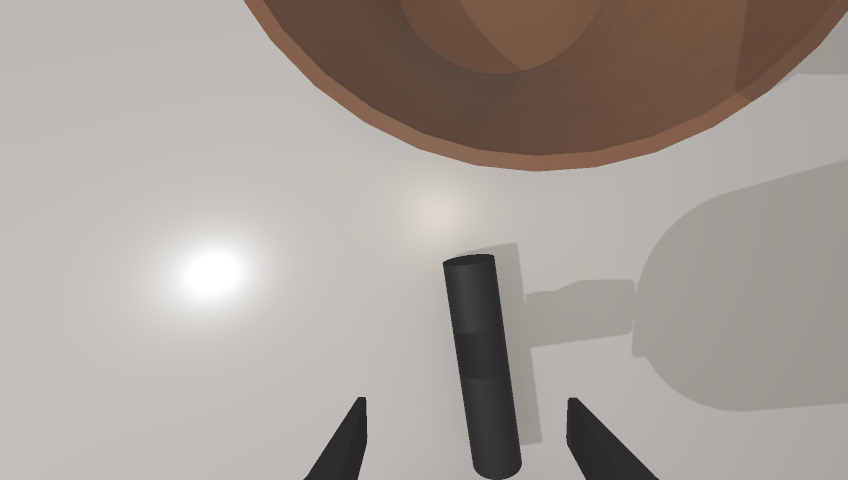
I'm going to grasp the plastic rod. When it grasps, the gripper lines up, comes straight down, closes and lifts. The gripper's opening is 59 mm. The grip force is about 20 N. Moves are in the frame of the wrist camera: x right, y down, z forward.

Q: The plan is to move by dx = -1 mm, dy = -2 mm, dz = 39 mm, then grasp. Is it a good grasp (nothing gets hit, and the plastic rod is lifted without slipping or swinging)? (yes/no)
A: yes

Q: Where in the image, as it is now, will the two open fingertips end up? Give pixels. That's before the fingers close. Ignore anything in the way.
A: (377, 369) and (527, 369)
